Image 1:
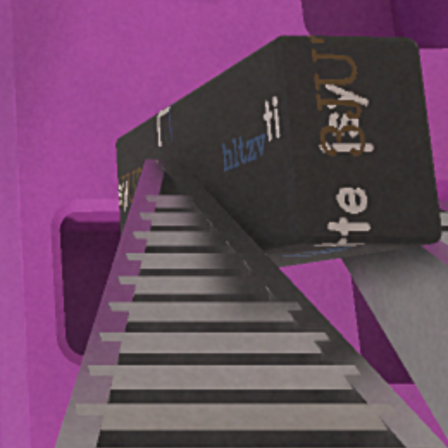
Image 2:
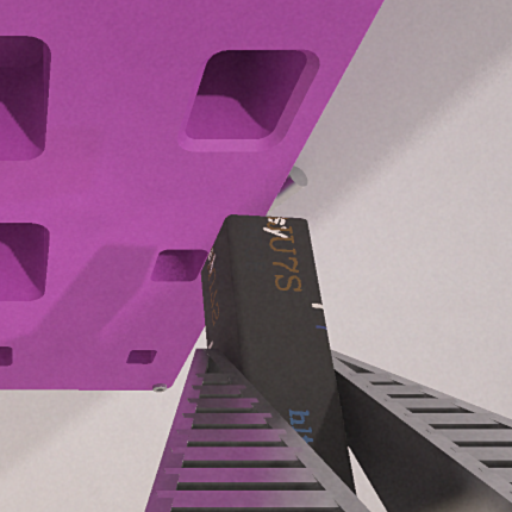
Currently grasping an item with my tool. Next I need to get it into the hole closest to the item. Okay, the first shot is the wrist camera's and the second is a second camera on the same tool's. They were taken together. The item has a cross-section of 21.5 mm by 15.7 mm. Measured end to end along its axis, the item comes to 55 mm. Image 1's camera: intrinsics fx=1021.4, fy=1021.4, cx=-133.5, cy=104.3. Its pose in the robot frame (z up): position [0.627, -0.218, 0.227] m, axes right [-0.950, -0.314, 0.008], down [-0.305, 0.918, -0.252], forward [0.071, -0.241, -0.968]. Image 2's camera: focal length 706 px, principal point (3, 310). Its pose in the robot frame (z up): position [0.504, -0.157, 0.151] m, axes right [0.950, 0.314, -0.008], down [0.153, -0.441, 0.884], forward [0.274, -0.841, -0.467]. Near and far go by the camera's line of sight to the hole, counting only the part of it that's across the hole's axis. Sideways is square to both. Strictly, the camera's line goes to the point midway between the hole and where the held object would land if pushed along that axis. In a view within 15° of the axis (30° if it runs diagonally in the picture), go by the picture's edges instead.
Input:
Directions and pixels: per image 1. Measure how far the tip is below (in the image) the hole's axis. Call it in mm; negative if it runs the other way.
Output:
-8.0
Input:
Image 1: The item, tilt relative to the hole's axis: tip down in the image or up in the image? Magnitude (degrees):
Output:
Up, 3°
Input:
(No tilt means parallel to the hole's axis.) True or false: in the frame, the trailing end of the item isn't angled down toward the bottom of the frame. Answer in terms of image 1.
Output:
False
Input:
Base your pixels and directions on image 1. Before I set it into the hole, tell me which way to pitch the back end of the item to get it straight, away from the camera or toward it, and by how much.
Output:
Toward the camera by 2°
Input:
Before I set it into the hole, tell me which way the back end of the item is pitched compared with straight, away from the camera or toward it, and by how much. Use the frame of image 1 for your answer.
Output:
Away from the camera by 2°
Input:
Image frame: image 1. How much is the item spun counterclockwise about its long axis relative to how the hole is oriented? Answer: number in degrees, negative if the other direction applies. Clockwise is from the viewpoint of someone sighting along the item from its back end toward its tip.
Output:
0
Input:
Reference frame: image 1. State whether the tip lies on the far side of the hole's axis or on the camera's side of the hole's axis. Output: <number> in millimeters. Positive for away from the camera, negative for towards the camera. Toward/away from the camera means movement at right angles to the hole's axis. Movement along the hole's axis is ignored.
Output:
3.8
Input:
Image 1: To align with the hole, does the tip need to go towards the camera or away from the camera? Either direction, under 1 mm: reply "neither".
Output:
Towards
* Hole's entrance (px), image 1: (120, 281)
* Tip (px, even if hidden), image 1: (168, 206)
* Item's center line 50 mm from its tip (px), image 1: (334, 145)
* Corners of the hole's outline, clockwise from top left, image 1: (60, 210), (170, 209), (182, 355), (68, 356)
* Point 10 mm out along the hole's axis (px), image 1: (135, 276)
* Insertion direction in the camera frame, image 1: [-0.01, 0.25, 0.97]
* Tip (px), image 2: (250, 246)
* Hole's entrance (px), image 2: (243, 105)
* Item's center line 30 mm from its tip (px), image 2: (267, 381)
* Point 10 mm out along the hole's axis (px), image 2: (251, 141)
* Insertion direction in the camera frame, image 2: [0.01, -0.88, 0.47]
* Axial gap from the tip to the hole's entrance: 29.8 mm
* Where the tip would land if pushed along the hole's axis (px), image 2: (229, 134)
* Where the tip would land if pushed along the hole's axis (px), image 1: (119, 231)
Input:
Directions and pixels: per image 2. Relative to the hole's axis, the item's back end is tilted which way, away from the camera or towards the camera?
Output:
Towards
